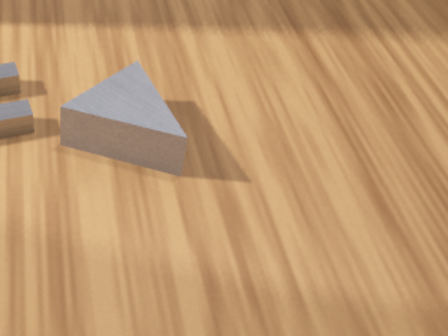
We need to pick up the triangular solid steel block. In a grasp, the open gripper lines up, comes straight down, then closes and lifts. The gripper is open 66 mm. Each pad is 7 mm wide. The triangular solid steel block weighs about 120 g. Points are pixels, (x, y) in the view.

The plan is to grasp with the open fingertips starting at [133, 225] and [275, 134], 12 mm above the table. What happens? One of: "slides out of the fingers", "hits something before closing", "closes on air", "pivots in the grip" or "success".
closes on air
